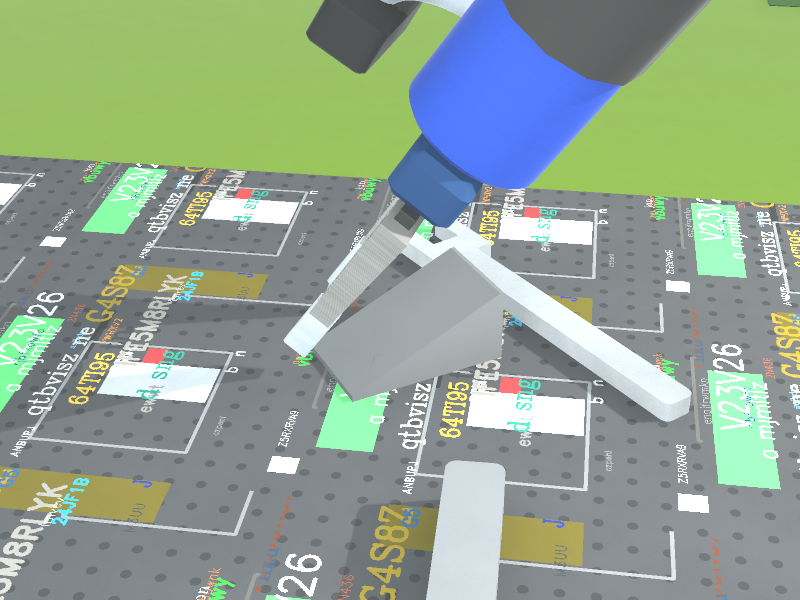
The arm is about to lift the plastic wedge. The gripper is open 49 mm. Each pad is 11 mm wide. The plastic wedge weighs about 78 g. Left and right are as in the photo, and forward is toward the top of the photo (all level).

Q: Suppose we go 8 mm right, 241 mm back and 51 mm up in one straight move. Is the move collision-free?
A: Yes
